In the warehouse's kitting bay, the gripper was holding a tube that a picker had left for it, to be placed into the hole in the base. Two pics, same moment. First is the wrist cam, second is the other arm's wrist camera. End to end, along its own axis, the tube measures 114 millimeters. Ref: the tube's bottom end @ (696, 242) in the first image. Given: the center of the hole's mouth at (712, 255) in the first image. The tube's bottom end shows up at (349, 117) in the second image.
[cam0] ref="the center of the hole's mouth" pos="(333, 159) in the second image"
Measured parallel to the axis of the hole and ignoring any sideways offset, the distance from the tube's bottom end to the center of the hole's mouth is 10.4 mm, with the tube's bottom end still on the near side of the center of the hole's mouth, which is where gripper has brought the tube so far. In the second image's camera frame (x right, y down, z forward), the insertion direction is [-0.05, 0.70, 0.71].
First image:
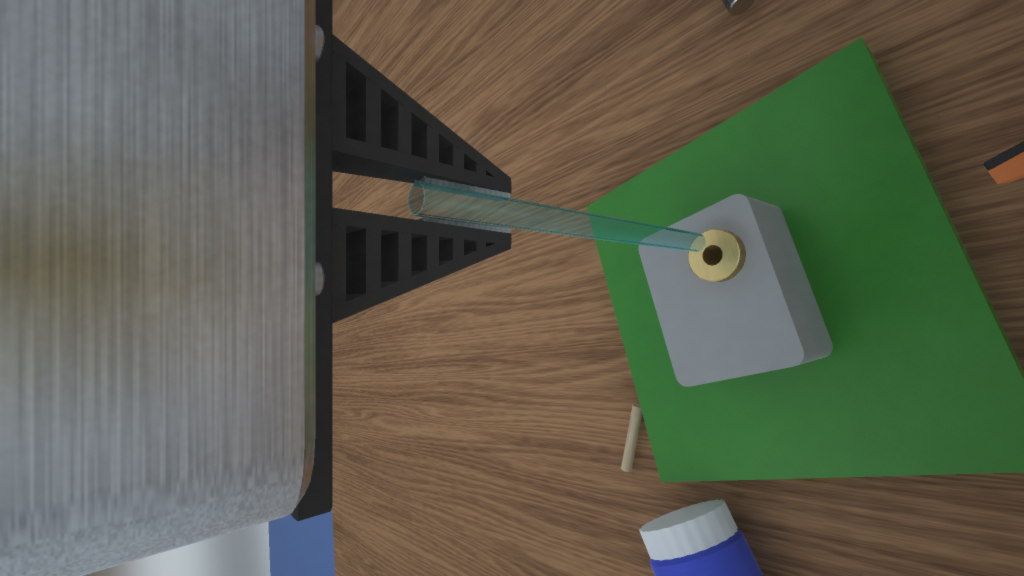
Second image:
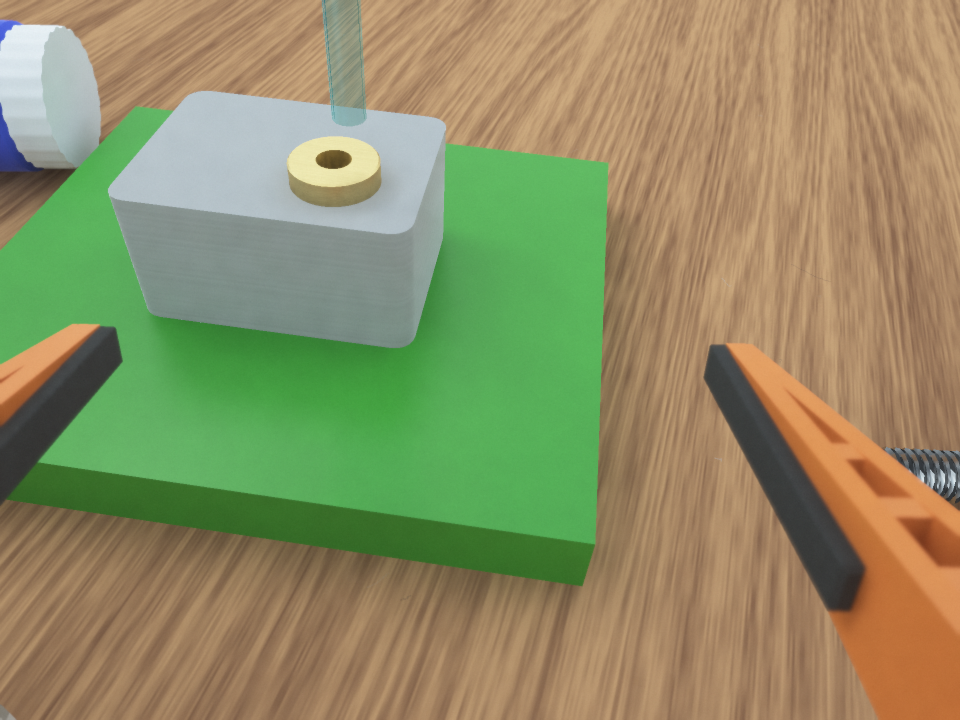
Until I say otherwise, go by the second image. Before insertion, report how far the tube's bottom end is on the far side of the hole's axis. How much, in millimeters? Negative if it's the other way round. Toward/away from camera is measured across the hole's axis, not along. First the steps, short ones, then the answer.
The second image: tip at (349, 117), hole at (333, 159)
The first image: tip at (696, 242), hole at (712, 255)
Let g be the gap along the axis, d the offset away from the second image's camera, and s the offset to the right in the second image
s ≈ 3.9 mm
In the second image it looks 8.0 mm out along the axis: 0.86 g + 0.52 d - 0.01 s = 8.0
In the first image it looks -3.9 mm across the axis (down is positive): 0.72 d - 0.69 s = -3.9
Solving: g = 10.4 mm, d = -1.7 mm
=> -1.7

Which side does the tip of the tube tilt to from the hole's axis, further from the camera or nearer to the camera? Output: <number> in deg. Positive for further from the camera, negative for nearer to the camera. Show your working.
Tip at (349, 117)
10 mm back along its center line: (345, 70)
If it were straight, that would be at (345, 70)
The difference has a component of 0.0 px nearer to the camera
At about 2.35 px/mm, that's 0.0 / 2.35 = 0.0 mm
Its back end leans asin(0.0 / 10) = 0° that way
=> 0

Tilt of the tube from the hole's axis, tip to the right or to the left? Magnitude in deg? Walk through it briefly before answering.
Tip at (349, 117)
10 mm back along its center line: (345, 70)
If it were straight, that would be at (345, 70)
The difference has a component of 0.1 px to the right
At about 5.19 px/mm, that's 0.1 / 5.19 = 0.0 mm
Its back end leans asin(0.0 / 10) = 0° that way
=> 0°
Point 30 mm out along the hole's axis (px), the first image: (670, 250)
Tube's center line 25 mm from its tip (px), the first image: (658, 236)
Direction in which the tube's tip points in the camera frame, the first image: [0.75, 0.00, 0.66]
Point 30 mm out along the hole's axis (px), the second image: (320, 17)
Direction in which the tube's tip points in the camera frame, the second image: [-0.06, 0.70, 0.72]
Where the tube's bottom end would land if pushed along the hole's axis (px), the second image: (352, 162)
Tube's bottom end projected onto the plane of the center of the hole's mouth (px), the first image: (710, 244)

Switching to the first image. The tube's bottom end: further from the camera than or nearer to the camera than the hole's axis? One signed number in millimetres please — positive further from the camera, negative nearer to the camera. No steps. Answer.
+1.7

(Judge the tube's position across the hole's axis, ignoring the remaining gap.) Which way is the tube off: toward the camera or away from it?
Away from the camera, 1.7 mm.
